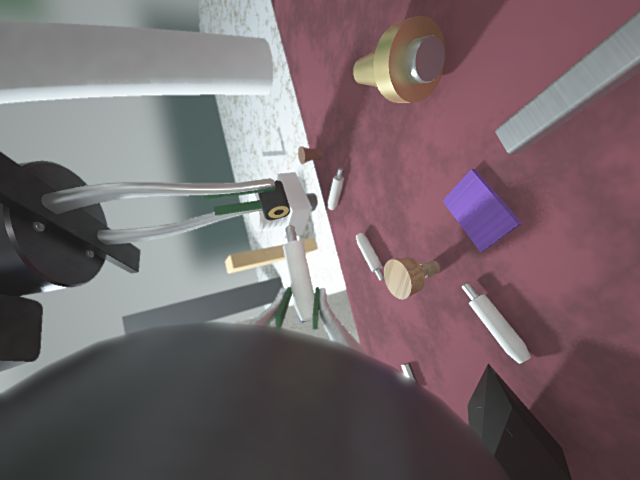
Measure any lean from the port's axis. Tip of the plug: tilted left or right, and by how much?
Right by 4°

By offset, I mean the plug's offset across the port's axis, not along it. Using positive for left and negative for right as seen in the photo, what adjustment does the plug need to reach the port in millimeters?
+3.3 mm

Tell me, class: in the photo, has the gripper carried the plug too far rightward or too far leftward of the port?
It has carried it too far rightward.

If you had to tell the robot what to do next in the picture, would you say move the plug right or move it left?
I'd say move it left.
